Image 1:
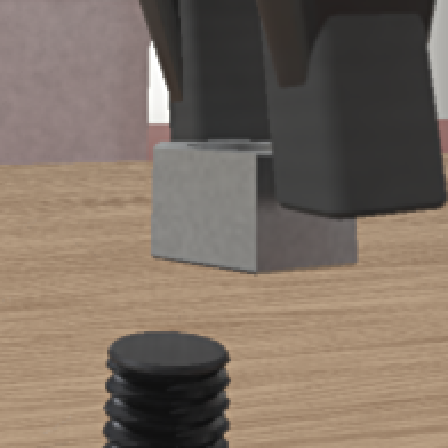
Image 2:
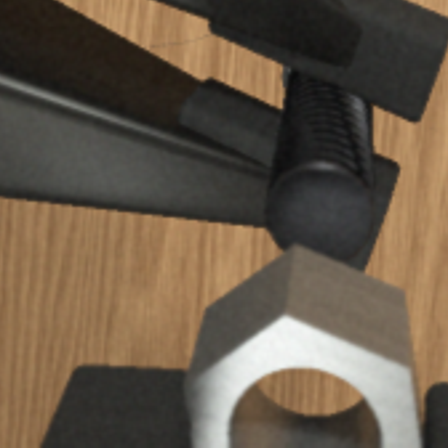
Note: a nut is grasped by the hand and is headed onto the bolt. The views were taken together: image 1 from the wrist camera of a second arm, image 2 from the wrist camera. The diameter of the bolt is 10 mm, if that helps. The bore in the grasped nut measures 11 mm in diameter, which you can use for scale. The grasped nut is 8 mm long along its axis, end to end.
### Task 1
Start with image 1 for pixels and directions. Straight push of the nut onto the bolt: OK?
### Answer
No. Move the nut 0.65 cm to the left and 0.23 cm nearer to the camera. Then slide it straight on.
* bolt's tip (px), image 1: (168, 347)
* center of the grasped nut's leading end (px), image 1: (250, 250)
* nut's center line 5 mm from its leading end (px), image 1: (250, 189)
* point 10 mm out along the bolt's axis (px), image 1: (172, 215)
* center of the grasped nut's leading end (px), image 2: (312, 351)
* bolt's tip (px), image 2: (319, 216)
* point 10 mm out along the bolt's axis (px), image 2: (313, 295)
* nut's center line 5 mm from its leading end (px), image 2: (308, 400)
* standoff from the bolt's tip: 0.72 cm
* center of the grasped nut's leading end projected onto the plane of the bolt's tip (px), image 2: (317, 290)
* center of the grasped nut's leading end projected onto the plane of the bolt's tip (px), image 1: (249, 343)
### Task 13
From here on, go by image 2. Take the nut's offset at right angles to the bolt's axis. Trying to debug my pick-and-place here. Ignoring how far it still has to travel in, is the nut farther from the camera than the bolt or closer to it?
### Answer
Farther
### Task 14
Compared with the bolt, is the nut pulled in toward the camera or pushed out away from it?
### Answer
Pushed out
